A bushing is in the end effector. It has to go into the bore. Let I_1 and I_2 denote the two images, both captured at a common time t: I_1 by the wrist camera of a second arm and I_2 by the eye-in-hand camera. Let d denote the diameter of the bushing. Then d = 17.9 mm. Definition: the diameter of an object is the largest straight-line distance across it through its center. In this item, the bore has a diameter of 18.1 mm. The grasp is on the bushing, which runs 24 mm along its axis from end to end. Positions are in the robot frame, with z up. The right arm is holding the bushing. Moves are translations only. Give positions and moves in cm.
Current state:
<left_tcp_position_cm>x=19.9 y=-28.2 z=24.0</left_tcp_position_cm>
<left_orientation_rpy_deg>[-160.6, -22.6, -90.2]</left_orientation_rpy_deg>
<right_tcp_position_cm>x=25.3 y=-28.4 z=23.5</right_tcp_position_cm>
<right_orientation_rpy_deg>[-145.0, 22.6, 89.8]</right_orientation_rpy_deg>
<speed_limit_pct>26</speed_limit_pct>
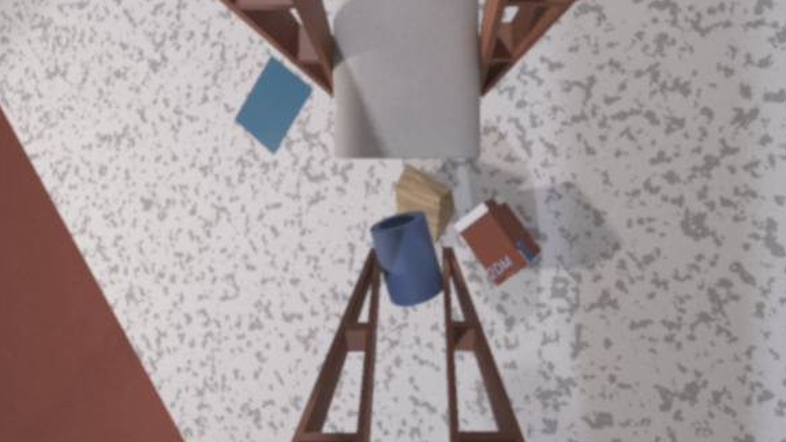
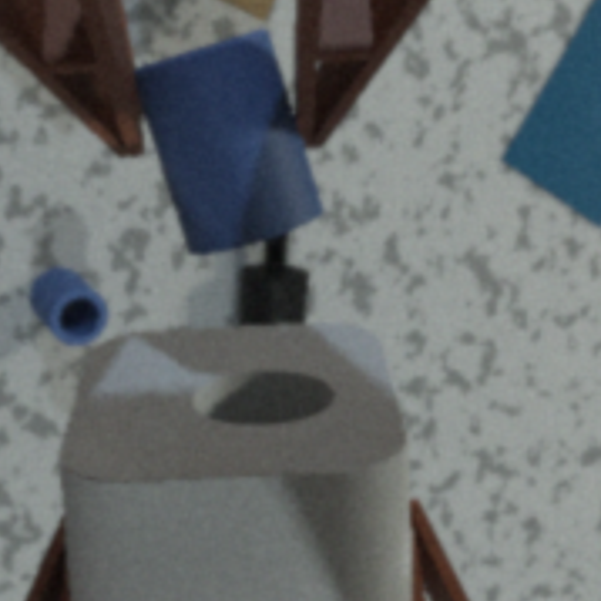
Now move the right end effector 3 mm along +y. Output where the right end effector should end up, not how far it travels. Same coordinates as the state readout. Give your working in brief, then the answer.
Now at x=25.3 y=-28.4 z=23.5
Move by x=0.0 y=0.3 z=0.0
x: 25.3 + 0.0 = 25.3
y: -28.4 + 0.3 = -28.1
z: 23.5 + 0.0 = 23.5
Final answer: x=25.3 y=-28.1 z=23.5
